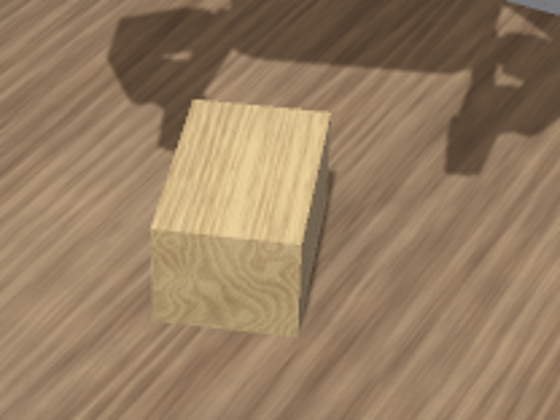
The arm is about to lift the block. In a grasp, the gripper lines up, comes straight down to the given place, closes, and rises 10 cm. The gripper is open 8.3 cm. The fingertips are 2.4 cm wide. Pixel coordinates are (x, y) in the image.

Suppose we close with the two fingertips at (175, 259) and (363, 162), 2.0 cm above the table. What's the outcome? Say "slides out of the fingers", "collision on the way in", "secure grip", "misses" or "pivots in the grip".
collision on the way in
